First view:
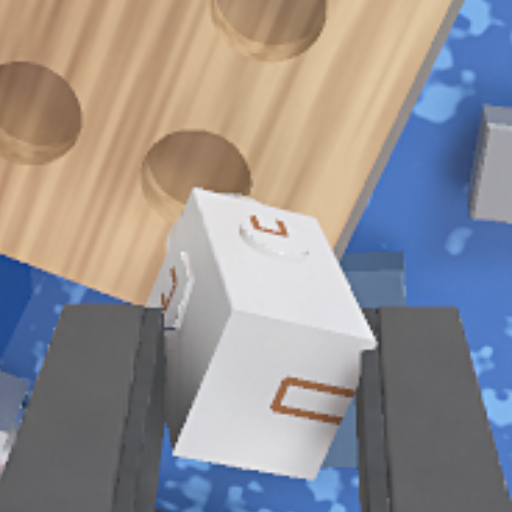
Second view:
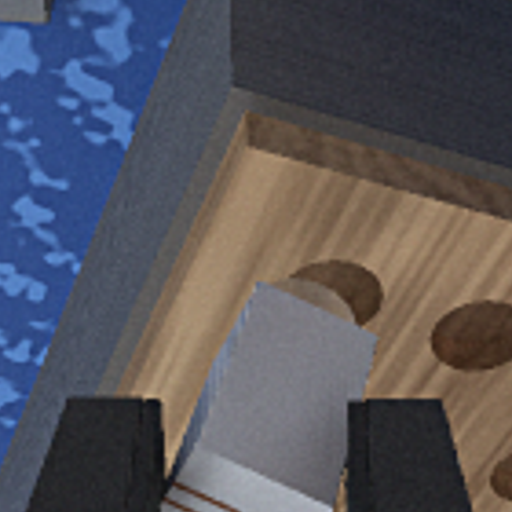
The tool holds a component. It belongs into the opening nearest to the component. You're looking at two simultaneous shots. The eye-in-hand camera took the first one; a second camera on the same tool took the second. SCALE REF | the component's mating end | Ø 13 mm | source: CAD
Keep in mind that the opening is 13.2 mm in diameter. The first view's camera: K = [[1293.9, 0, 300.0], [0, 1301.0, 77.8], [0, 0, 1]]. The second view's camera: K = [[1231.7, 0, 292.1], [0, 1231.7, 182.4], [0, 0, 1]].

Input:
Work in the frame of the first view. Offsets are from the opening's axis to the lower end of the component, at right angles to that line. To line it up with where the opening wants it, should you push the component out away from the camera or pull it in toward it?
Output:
Pull in
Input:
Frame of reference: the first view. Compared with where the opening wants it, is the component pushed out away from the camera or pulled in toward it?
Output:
Pushed out
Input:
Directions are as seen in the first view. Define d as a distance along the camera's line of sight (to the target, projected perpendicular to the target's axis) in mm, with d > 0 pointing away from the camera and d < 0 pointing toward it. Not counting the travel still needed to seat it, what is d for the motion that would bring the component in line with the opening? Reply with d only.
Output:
-3.0
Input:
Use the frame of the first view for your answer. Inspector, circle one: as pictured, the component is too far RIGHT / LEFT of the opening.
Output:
Right
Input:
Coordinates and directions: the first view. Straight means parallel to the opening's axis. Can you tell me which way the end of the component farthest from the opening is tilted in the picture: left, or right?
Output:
Right
